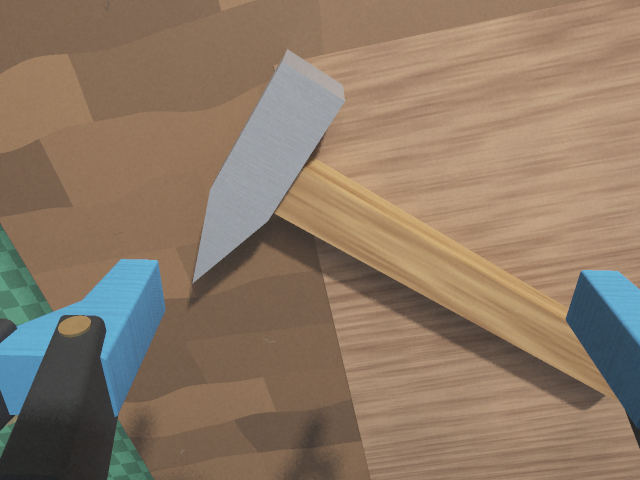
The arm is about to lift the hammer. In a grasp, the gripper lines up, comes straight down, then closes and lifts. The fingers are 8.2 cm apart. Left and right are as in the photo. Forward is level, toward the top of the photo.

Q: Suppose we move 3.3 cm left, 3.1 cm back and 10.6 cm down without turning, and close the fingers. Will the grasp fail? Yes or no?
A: Yes

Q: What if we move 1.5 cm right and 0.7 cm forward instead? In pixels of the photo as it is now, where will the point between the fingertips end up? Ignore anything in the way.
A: (447, 260)

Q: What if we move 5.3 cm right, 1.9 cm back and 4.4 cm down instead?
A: (537, 259)

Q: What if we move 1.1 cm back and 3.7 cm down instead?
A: (356, 245)

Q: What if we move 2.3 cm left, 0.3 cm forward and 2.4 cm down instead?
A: (265, 222)

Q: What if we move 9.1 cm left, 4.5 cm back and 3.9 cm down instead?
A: (57, 337)

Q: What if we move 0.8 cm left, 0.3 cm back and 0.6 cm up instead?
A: (326, 323)

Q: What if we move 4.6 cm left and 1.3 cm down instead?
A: (159, 255)
